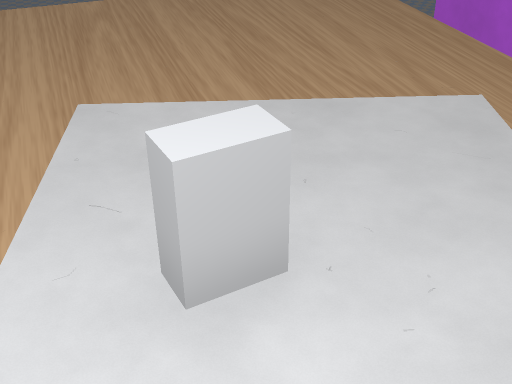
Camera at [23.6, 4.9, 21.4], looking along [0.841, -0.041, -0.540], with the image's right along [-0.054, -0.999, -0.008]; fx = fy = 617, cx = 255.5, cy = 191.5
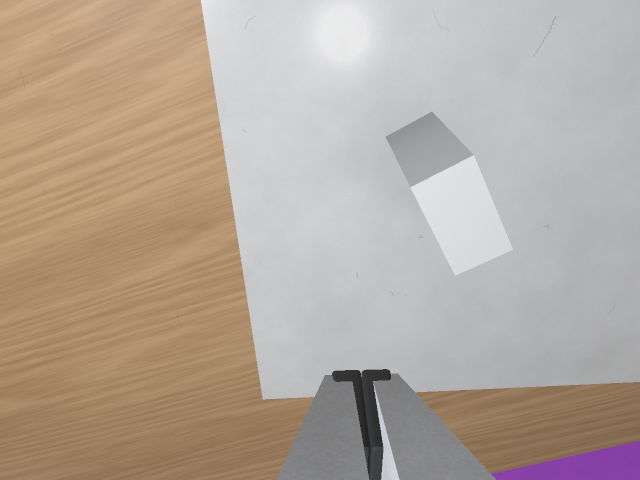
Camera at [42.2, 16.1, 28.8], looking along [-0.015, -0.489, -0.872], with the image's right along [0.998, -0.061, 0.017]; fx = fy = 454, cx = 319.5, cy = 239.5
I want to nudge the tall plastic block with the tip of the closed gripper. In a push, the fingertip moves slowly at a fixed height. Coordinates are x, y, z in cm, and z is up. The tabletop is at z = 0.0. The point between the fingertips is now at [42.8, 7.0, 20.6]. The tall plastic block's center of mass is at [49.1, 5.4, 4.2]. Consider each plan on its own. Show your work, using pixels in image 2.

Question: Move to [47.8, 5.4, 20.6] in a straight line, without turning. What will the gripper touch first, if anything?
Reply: Path of the gripper's tip: [360, 393] to [544, 422]
Height above the table: 20.6 cm to 20.6 cm
Nothing is in the way.
Answer: Nothing

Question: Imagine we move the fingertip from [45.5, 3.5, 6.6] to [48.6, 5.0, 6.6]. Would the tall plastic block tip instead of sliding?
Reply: Center of mass: [442, 187]
Path: [385, 238] to [443, 210]
The push is 6.6 cm up, and the edge of the base is 1.6 cm past the center of mass.
Tipping takes table friction over about 0.2, and most tables have more.
Answer: Yes
